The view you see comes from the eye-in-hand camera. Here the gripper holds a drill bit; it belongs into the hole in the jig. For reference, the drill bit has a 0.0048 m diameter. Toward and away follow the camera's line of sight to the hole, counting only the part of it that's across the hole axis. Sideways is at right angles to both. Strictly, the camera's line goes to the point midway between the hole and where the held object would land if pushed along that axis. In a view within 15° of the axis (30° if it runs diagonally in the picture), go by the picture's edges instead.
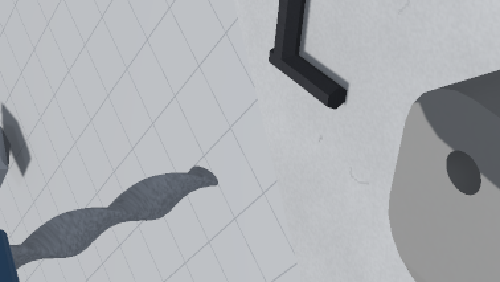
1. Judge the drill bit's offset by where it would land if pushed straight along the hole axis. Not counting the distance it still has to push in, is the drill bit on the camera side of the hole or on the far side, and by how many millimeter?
On the far side, 15 mm.
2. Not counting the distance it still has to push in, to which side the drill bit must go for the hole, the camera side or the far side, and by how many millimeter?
To the camera side, 15 mm.
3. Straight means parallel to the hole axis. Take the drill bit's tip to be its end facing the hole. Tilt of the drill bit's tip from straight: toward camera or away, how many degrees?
Away, 5°
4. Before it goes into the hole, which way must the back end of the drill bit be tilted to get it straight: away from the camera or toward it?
The back end must be tilted 5° away from the camera.
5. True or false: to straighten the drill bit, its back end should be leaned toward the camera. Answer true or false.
false
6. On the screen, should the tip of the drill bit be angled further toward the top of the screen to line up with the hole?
No
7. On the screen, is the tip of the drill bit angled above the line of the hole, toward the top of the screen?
Yes
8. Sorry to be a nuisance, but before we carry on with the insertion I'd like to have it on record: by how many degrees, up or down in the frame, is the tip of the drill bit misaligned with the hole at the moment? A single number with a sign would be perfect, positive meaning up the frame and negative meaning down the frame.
+5°
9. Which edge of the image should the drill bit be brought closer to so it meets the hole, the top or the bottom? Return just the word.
bottom
